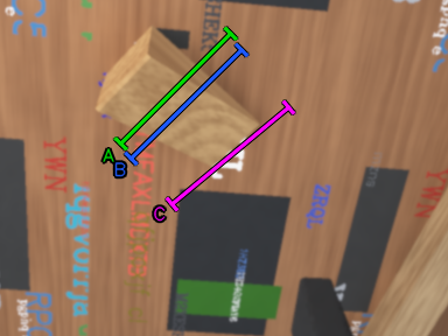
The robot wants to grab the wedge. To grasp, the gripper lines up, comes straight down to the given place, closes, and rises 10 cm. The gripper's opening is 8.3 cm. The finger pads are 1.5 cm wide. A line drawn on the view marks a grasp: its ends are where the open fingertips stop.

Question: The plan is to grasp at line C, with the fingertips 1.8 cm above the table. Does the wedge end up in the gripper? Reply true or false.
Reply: false
